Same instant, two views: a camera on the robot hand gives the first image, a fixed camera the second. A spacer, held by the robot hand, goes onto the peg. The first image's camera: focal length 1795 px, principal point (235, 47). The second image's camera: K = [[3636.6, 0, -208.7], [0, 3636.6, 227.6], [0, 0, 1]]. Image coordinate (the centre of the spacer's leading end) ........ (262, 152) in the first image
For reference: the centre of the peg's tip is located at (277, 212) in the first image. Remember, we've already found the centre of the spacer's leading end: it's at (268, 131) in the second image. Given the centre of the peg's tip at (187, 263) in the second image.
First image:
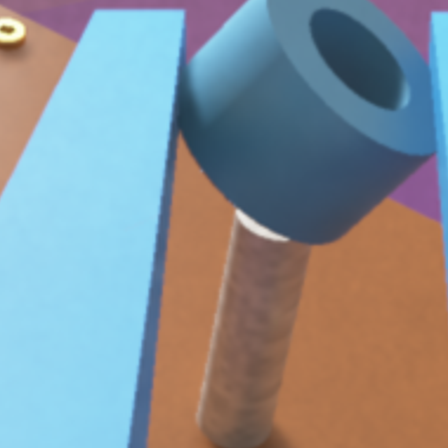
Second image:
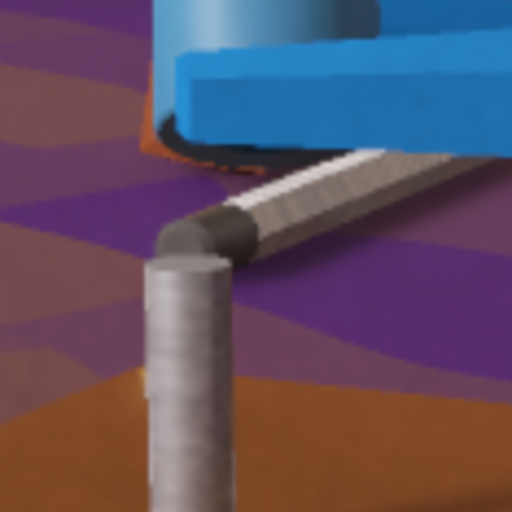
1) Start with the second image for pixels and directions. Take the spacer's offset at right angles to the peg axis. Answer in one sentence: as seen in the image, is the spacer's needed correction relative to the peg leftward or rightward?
Its needed correction is leftward.

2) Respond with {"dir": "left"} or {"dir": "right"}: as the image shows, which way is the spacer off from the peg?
{"dir": "right"}

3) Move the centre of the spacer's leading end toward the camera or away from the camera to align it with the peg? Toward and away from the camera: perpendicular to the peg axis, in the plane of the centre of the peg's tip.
away

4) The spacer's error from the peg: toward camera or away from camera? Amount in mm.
Toward camera, 2 mm.

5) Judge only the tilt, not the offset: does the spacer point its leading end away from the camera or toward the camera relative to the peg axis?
toward
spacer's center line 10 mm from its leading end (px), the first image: (351, 66)
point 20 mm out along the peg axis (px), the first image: (320, 2)
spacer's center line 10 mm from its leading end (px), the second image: (265, 6)
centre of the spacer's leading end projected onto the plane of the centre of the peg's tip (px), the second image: (271, 268)
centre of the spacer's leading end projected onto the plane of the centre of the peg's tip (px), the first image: (241, 259)
